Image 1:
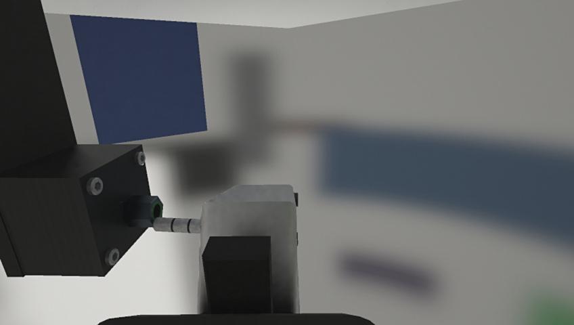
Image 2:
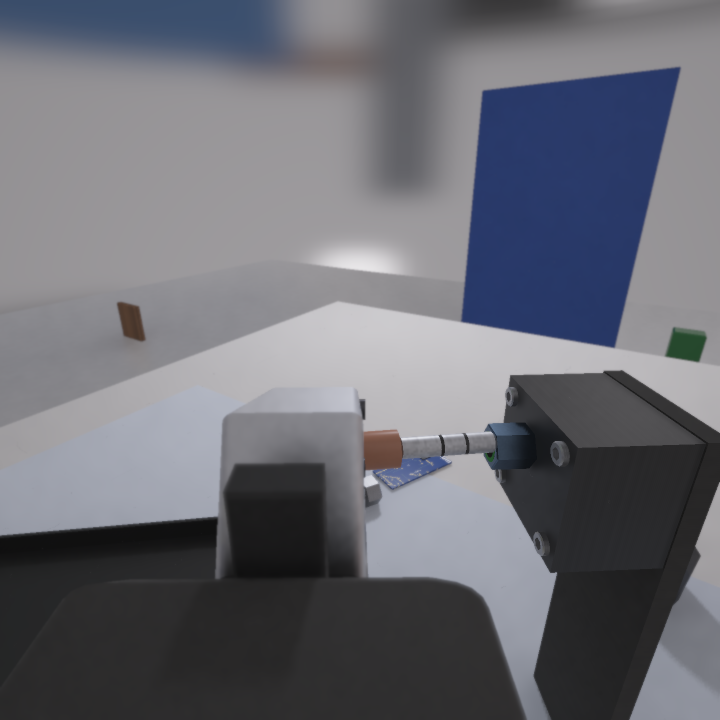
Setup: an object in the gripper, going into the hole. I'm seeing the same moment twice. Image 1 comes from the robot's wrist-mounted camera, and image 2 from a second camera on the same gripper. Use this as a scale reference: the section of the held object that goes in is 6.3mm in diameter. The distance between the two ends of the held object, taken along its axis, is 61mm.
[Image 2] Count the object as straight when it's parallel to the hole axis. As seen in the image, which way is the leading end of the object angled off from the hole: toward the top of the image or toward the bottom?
top
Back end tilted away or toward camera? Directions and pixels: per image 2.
toward
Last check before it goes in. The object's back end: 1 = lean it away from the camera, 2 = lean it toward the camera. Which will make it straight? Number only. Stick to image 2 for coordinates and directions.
1
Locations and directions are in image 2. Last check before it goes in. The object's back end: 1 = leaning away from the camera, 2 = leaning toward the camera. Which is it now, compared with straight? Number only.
2
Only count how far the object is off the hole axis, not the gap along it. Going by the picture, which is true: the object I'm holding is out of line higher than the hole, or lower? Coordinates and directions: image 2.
higher
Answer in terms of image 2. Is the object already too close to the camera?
Yes
